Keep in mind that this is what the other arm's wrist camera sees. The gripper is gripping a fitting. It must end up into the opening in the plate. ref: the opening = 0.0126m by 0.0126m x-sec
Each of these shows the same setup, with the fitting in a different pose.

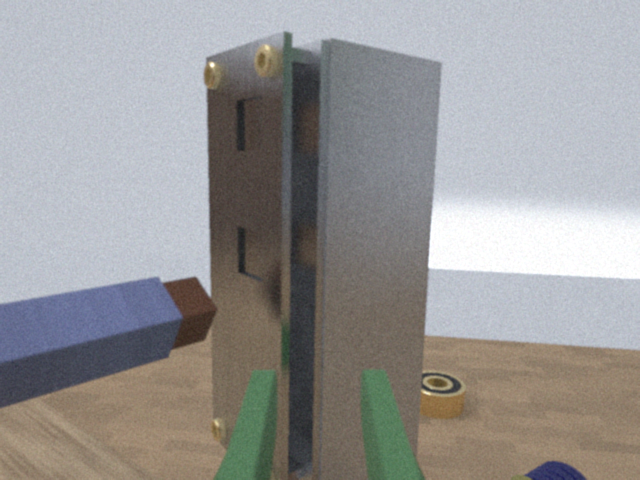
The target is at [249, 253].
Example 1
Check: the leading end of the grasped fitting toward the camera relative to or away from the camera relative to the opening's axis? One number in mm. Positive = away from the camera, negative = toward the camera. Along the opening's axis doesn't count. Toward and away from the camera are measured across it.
9.4

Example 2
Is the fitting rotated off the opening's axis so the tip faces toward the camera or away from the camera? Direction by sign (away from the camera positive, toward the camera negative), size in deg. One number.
6
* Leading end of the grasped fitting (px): [201, 308]
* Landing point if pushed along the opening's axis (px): [239, 300]
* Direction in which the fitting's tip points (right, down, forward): [0.72, -0.11, 0.69]
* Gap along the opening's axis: 10.9 mm

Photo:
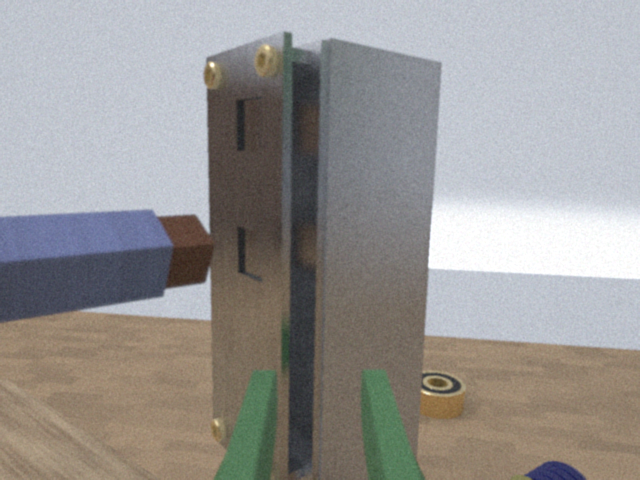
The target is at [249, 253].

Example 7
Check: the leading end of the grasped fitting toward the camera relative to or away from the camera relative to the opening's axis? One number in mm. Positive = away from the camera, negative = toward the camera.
-0.7

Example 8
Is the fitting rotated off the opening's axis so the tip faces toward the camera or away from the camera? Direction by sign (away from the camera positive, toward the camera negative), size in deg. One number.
-1
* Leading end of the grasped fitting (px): [201, 248]
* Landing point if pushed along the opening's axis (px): [249, 243]
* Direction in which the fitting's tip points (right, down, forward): [0.79, -0.09, 0.60]
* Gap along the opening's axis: 13.1 mm

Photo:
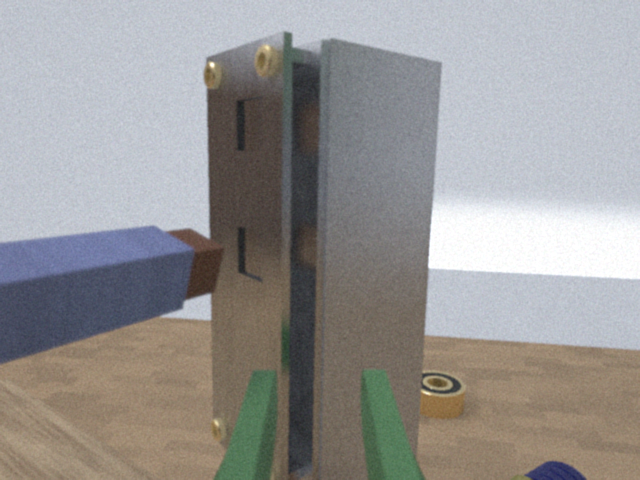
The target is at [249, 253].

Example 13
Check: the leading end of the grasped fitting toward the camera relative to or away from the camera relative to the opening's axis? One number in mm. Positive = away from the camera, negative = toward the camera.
0.1

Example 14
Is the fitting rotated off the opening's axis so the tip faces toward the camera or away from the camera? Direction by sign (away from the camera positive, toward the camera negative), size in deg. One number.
18
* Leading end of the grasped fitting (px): [203, 259]
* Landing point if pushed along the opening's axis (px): [249, 253]
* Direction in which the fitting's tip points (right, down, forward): [0.56, -0.12, 0.82]
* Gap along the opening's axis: 12.5 mm

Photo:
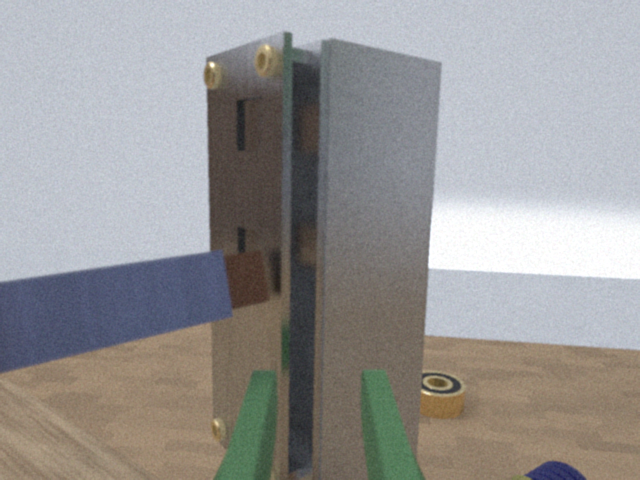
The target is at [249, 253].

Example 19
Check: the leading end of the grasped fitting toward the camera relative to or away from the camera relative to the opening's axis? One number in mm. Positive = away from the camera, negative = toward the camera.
-7.3

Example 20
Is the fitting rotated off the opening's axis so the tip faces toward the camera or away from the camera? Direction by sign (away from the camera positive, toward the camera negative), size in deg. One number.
0
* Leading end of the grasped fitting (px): [253, 276]
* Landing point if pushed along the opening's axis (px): [267, 274]
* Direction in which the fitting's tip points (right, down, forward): [0.78, -0.12, 0.62]
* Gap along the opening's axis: 3.9 mm
